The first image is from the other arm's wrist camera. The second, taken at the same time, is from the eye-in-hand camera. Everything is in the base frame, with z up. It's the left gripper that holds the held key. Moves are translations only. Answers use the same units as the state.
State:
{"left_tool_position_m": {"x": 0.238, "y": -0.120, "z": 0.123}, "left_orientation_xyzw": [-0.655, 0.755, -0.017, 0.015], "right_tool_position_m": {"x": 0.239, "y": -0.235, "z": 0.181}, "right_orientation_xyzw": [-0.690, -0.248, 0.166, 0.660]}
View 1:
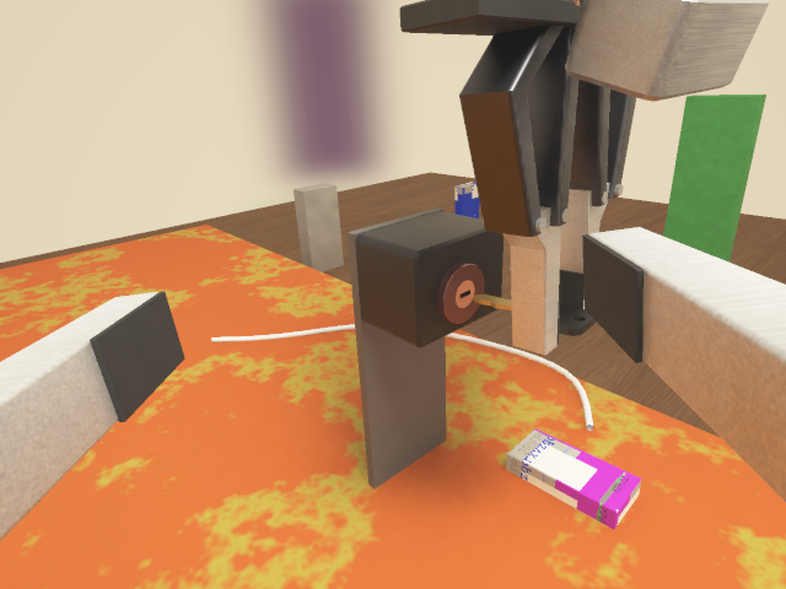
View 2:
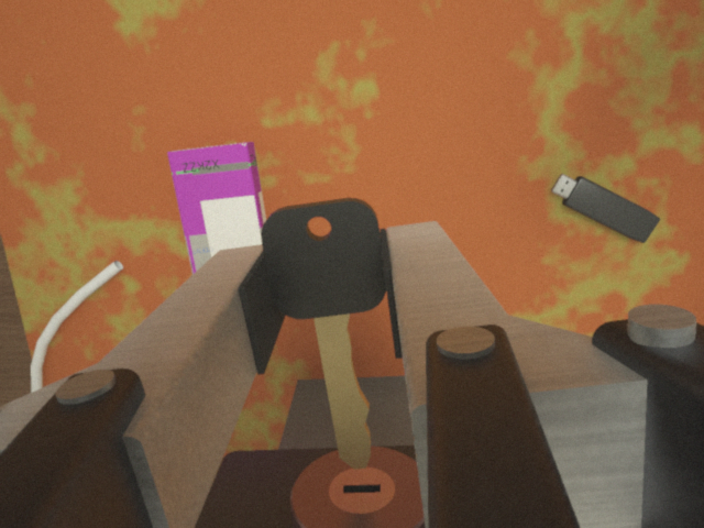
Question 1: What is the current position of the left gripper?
{"x": 0.238, "y": -0.120, "z": 0.123}

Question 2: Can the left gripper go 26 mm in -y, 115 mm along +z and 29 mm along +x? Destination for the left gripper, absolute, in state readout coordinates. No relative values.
{"x": 0.267, "y": -0.146, "z": 0.238}
